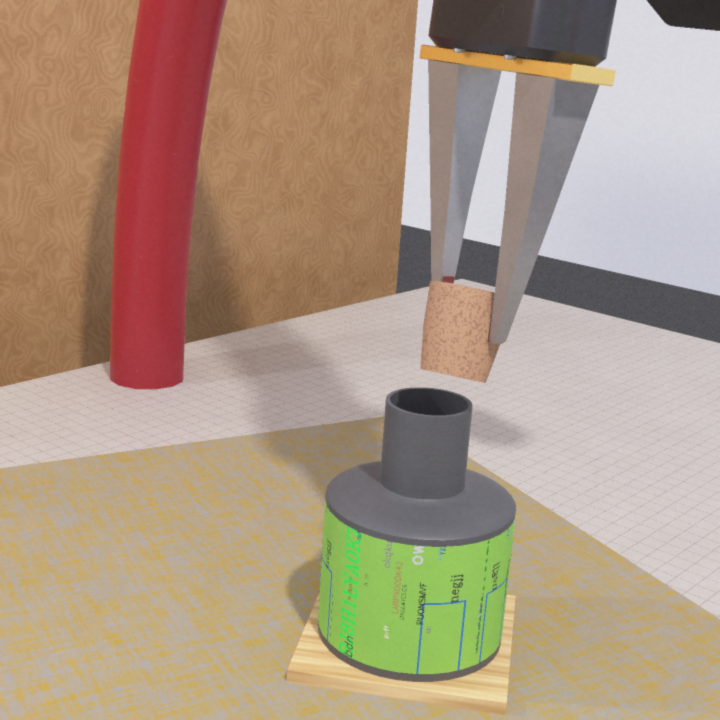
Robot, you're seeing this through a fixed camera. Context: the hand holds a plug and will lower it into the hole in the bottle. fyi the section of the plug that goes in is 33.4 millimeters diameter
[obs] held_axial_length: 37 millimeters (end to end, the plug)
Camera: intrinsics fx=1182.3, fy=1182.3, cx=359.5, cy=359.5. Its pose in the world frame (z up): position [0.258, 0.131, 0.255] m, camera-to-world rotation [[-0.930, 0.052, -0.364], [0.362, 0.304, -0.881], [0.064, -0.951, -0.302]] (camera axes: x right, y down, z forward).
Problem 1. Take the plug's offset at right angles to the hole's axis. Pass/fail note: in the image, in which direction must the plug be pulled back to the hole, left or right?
Left

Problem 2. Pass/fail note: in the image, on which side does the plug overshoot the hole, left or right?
Right

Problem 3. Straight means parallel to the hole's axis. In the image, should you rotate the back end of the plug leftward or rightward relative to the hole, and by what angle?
Leftward, 7°

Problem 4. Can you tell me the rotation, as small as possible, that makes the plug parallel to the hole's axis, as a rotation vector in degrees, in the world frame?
[-12, 14, 0]

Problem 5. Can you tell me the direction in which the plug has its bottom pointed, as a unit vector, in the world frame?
[0.24, 0.21, -0.95]

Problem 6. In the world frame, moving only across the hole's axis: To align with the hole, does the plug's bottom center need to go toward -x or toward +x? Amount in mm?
2.8 mm +x

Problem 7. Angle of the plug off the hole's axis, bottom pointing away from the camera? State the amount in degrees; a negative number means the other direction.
-17

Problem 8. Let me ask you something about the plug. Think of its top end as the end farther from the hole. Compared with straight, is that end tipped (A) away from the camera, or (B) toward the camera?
A

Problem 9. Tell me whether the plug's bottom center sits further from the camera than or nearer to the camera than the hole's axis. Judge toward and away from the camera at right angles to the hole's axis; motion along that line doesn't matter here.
Nearer

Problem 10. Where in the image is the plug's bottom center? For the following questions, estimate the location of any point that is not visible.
(453, 375)

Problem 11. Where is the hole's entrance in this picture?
(429, 401)

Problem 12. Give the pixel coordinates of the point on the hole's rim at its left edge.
(389, 398)

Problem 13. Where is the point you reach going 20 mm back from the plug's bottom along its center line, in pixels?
(463, 329)

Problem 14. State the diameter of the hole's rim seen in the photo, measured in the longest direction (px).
79

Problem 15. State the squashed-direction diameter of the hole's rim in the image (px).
26

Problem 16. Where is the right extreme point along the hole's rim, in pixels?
(468, 405)

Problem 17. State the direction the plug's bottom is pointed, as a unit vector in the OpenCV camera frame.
[-0.21, 0.98, 0.01]

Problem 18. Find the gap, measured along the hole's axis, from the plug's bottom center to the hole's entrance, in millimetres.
16.5

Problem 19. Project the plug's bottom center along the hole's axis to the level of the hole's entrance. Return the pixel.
(449, 412)

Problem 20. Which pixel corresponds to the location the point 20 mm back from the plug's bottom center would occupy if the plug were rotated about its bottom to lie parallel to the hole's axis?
(457, 330)
